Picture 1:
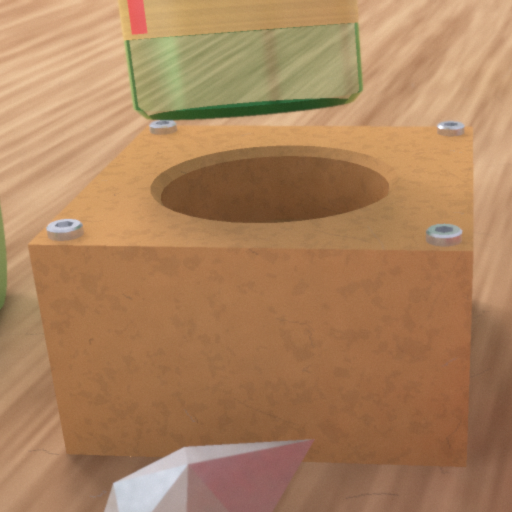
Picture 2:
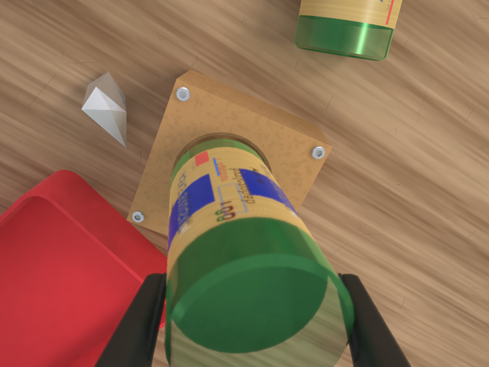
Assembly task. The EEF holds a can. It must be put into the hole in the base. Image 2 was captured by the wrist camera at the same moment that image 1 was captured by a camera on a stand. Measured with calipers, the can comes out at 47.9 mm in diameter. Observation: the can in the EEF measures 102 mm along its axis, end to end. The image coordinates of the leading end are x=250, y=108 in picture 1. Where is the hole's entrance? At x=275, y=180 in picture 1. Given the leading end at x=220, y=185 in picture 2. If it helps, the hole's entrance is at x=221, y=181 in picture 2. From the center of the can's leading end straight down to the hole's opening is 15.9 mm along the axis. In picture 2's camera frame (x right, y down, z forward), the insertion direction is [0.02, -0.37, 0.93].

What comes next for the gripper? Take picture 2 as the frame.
Swing the can's back end 10 degrees left, pivoting on its leading end. Move the can 0.43 cm away from the camera. Then push it straight in.
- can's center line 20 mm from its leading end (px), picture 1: x=239, y=7
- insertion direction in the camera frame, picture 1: [0.02, 0.87, 0.48]
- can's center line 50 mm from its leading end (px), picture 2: x=234, y=236
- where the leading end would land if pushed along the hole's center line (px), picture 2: x=222, y=174
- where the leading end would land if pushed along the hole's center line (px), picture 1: x=255, y=182
